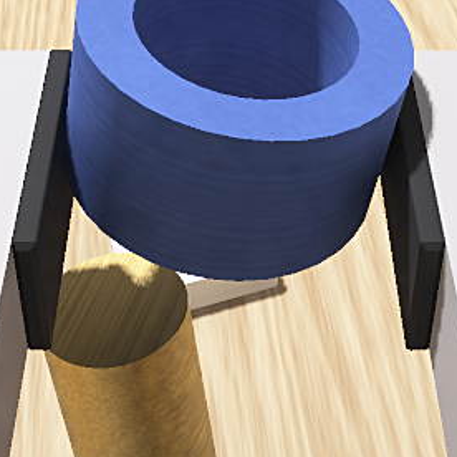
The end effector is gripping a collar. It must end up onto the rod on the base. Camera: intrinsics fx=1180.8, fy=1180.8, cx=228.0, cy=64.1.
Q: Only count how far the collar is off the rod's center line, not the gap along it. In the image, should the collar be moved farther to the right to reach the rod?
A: No

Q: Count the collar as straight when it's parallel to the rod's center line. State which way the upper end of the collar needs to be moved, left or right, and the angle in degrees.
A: Left, 14 degrees

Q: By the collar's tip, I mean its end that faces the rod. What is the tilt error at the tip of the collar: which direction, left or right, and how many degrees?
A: Left, 14°

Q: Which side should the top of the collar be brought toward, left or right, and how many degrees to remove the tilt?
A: Left, 14°

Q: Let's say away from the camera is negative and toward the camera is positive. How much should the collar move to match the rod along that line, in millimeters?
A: +2 mm

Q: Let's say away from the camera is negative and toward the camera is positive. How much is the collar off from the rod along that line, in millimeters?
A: -2 mm

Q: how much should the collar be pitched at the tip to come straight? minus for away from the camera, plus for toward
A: +6°
